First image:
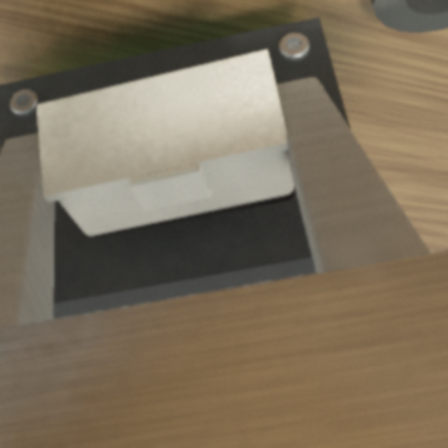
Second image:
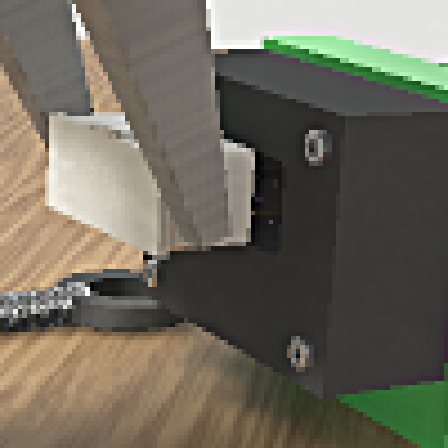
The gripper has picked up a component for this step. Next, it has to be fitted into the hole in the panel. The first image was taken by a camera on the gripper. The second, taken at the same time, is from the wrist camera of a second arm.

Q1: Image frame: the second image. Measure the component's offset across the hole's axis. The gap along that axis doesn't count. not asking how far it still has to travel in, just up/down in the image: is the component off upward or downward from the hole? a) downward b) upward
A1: b
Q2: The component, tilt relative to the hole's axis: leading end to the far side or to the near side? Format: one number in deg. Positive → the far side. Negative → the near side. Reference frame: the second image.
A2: 3
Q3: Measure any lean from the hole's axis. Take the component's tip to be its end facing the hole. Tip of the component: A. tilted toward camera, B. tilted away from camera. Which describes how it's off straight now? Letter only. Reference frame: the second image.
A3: B
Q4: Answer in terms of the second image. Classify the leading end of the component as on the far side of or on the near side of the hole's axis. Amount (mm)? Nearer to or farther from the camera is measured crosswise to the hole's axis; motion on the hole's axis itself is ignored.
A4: Near side, 0.5 mm
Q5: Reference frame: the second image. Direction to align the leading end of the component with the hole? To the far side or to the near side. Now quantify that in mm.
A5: Far side, 0.5 mm
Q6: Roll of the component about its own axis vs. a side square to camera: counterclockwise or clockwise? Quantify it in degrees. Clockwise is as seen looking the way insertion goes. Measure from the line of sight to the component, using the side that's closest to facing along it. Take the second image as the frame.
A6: Clockwise, 14 degrees
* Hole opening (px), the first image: (184, 177)
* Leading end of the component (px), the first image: (181, 173)
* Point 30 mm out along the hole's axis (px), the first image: (150, 81)
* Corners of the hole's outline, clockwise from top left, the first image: (81, 156), (277, 117), (296, 199), (89, 238)
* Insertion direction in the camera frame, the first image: [0.21, 0.51, 0.83]
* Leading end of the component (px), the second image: (194, 175)
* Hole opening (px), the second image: (226, 187)
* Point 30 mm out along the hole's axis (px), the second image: (56, 199)
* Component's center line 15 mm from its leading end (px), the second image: (112, 181)
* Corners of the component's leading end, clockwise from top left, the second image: (143, 111), (256, 150), (250, 245), (139, 197)
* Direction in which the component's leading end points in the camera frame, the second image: [0.83, -0.15, 0.54]
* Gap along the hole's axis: 6.0 mm
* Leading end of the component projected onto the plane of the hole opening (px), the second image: (227, 173)
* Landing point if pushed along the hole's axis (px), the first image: (187, 189)
